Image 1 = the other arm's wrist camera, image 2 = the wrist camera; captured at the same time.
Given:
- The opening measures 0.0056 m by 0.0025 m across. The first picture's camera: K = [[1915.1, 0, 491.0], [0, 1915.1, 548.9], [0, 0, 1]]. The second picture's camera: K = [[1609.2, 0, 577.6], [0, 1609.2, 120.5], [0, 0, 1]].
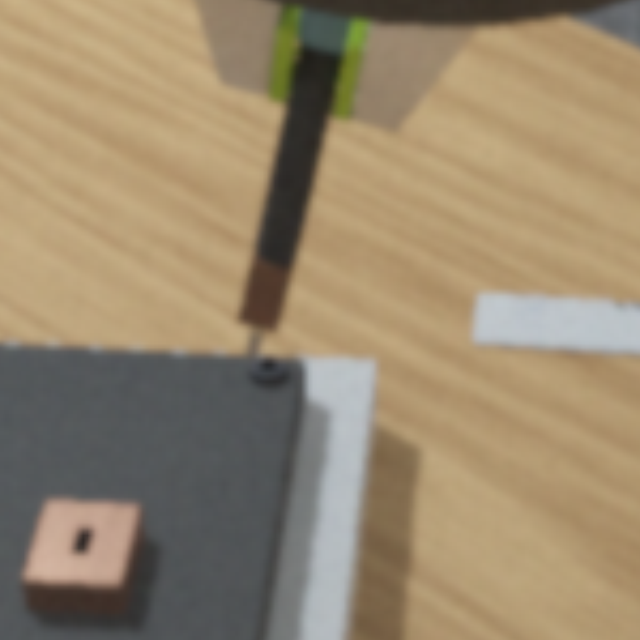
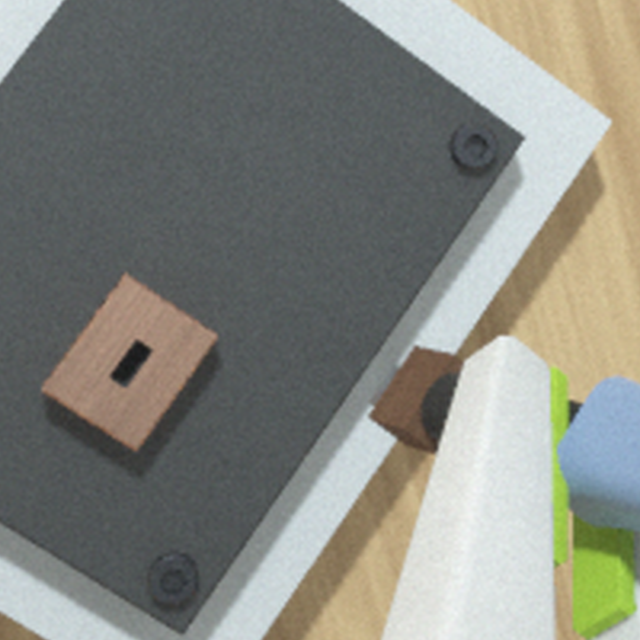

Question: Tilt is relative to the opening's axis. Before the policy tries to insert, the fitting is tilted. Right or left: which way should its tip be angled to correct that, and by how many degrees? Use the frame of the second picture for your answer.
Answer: Right, 15 degrees

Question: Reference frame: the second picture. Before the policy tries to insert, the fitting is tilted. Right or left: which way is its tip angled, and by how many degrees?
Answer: Left, 15 degrees

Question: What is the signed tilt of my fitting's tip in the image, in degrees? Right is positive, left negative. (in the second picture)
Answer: -15°

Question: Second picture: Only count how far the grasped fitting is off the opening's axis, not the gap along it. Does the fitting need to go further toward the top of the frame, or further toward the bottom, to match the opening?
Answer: Further toward the top

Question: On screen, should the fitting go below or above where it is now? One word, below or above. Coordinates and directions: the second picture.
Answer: above

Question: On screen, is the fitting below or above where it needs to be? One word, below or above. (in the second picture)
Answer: below

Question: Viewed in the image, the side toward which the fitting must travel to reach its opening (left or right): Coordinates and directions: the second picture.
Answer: Left
